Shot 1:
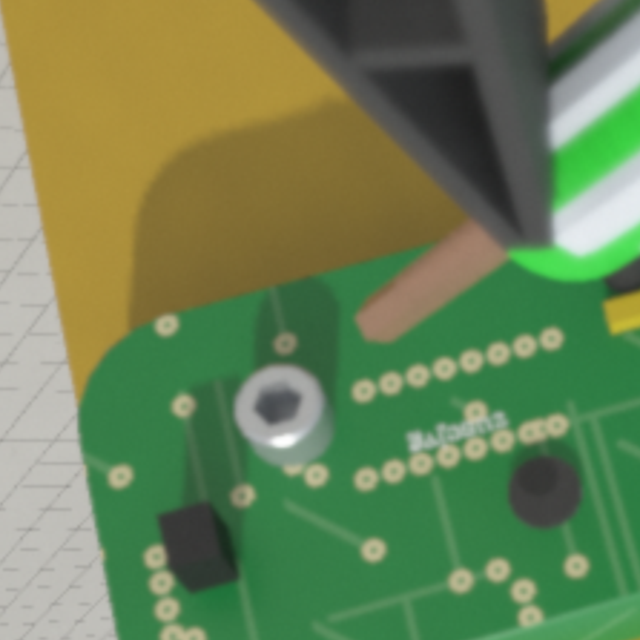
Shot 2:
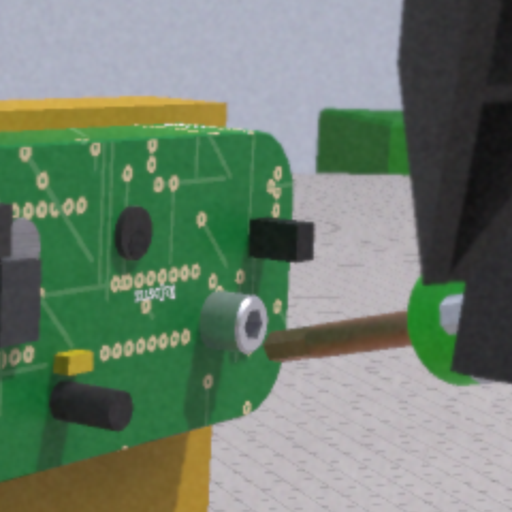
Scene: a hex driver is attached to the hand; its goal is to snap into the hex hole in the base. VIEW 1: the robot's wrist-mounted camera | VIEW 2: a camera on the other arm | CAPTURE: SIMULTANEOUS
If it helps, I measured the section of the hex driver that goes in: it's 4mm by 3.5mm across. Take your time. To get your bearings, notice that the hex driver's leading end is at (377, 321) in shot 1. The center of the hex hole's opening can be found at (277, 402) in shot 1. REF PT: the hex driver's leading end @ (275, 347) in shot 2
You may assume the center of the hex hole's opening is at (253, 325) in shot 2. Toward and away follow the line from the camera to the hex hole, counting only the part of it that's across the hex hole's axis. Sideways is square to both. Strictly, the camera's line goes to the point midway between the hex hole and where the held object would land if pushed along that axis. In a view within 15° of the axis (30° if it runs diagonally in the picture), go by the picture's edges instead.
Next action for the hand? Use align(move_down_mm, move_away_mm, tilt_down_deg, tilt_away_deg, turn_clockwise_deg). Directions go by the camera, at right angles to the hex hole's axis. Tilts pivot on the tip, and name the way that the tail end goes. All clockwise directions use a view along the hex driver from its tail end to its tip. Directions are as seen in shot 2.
align(-2.3, 10.5, 9, 29, -13)
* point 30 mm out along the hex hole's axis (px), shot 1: (189, 255)
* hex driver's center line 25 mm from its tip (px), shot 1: (490, 237)
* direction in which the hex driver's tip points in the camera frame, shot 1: [-0.50, 0.24, 0.83]
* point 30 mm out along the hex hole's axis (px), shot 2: (462, 356)
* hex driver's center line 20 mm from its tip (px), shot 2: (366, 334)
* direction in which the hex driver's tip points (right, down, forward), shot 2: [-0.52, 0.05, 0.85]
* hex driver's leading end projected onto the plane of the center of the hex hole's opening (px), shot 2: (207, 336)
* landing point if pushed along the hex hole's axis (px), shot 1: (398, 366)
